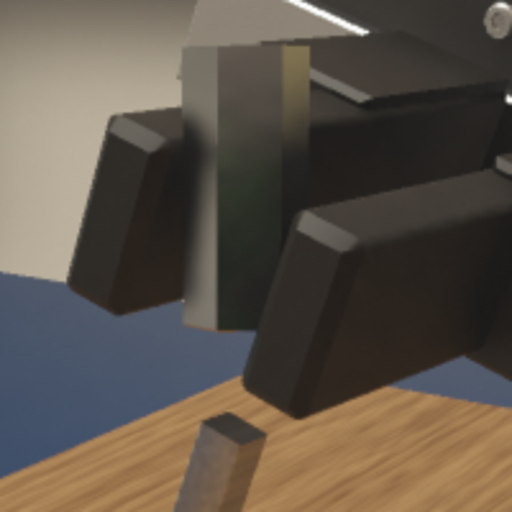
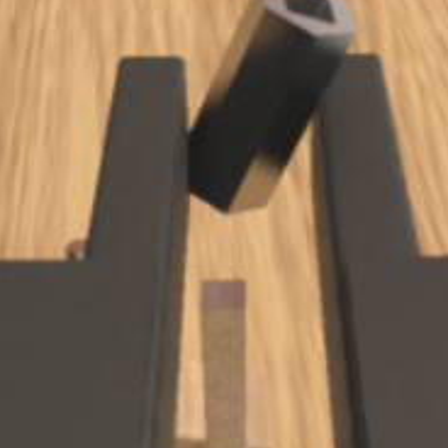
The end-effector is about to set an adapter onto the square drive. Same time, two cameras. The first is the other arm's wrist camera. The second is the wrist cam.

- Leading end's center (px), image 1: [244, 325]
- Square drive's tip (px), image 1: [234, 428]
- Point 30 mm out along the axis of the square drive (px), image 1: [310, 199]
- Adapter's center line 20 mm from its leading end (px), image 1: [245, 146]
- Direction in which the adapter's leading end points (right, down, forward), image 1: [0.00, 0.96, 0.27]
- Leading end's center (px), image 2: [221, 182]
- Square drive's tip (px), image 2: [223, 294]
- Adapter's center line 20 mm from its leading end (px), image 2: [275, 70]
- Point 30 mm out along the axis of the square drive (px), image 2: [217, 114]
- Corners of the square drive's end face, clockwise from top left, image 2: [201, 279], [245, 279], [245, 308], [200, 309]
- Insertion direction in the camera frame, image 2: [0.02, 0.84, 0.53]
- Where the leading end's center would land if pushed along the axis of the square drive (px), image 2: [223, 267]
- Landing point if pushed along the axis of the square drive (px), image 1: [207, 438]
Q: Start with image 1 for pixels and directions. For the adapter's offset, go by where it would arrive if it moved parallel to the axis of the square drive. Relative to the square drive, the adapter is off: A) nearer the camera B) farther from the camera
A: A
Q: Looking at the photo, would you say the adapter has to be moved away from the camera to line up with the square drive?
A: Yes
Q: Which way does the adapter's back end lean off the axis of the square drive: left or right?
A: Left
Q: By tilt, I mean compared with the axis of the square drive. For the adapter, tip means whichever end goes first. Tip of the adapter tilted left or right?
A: Right
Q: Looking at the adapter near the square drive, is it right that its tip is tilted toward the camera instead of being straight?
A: Yes
